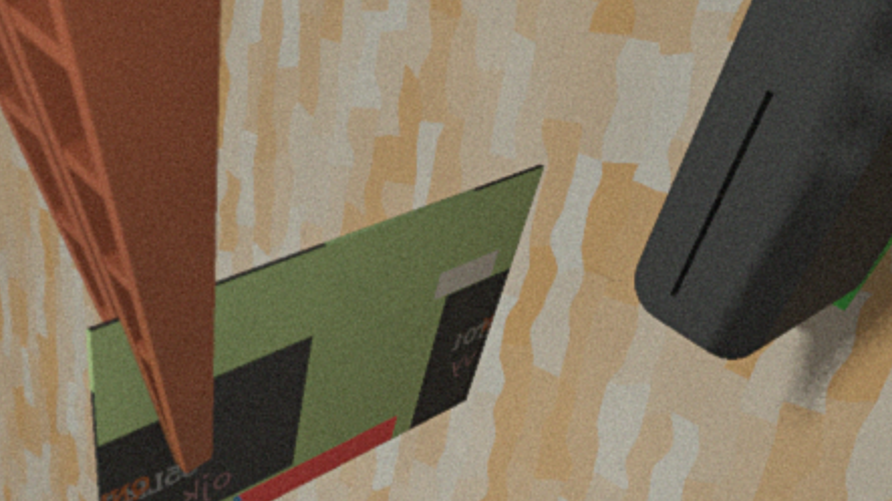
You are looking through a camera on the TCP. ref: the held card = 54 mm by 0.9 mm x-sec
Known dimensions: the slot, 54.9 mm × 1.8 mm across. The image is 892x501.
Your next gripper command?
Tilt the held card's rear end 2° towards the camera, pivoting on its tip. Shift the held card 1 mm down in the image and 7 mm away from the camera. Then guide it straight in.
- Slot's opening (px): (717, 202)
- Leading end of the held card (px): (500, 295)
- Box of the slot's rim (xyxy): [670, 92, 772, 296]
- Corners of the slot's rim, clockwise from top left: (765, 92), (772, 95), (676, 296), (670, 292)
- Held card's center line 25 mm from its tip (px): (403, 338)
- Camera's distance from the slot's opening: 26.1 cm
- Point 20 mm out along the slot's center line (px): (671, 223)
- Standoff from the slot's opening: 88 mm
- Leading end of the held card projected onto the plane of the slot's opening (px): (743, 186)
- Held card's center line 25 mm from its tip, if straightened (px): (406, 336)
